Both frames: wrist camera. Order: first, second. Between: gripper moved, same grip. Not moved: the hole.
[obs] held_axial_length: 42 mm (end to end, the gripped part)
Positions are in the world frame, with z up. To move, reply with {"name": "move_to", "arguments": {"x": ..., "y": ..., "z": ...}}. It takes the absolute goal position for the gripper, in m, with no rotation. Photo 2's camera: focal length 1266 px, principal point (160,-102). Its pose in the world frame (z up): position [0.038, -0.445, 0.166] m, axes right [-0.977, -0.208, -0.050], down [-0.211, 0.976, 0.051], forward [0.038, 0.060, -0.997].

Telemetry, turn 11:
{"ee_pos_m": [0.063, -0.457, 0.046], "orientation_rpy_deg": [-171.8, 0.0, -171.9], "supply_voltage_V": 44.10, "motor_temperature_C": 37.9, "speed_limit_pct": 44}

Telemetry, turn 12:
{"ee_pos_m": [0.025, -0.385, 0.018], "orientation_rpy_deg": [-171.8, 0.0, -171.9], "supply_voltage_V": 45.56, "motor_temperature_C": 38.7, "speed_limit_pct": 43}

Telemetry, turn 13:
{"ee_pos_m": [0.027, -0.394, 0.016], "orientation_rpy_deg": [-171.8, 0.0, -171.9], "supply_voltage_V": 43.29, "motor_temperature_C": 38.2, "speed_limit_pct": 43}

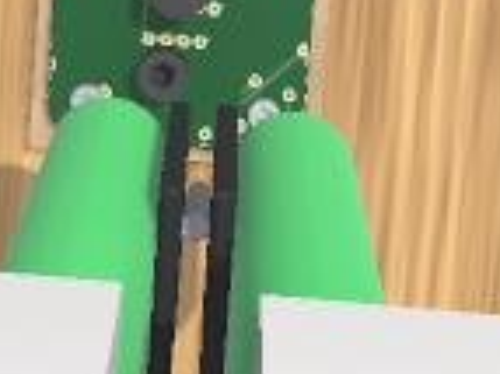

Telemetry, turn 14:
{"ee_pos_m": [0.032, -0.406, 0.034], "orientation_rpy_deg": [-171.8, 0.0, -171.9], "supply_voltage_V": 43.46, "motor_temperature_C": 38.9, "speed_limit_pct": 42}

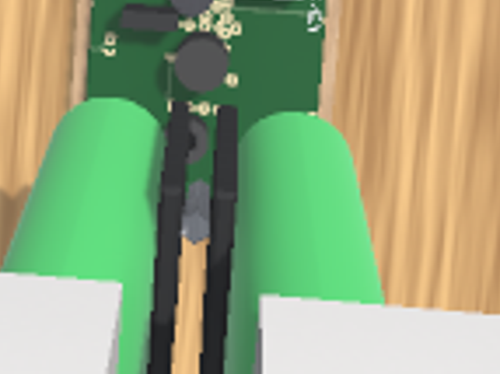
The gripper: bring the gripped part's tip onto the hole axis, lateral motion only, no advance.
{"name": "move_to", "arguments": {"x": 0.034, "y": -0.406, "z": 0.034}}
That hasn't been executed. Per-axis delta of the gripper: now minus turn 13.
[0.005, -0.012, 0.018]
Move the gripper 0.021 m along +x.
{"name": "move_to", "arguments": {"x": 0.053, "y": -0.406, "z": 0.034}}
